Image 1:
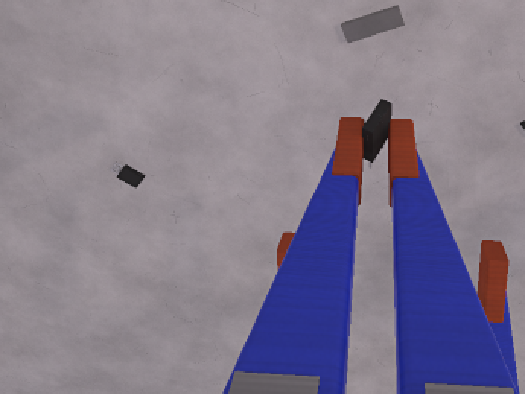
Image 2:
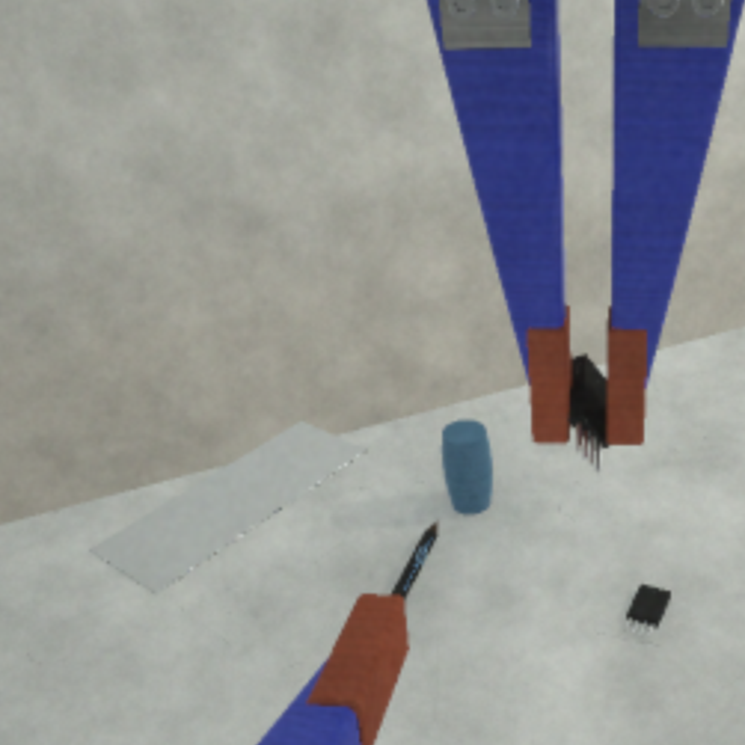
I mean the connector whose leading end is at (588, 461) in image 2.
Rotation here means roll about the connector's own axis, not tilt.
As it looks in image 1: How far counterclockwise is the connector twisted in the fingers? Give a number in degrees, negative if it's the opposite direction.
-27
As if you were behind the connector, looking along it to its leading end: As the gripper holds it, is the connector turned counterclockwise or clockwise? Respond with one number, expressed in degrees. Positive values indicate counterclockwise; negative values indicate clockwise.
-27
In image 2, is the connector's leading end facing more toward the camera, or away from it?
Toward
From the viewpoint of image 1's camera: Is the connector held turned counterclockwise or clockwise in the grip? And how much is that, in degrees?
Clockwise, 27°
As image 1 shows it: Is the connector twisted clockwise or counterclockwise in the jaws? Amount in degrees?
Clockwise, 27°
